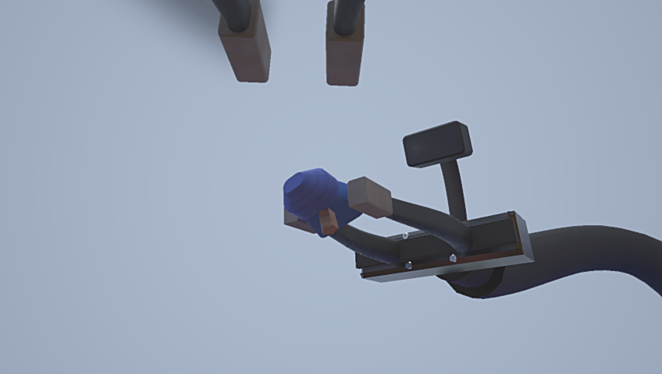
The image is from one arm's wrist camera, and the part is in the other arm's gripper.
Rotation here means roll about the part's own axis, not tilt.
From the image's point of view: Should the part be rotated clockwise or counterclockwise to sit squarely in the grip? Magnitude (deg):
Clockwise, 19.3°
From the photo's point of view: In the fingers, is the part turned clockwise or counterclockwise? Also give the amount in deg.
Counterclockwise, 19.3°
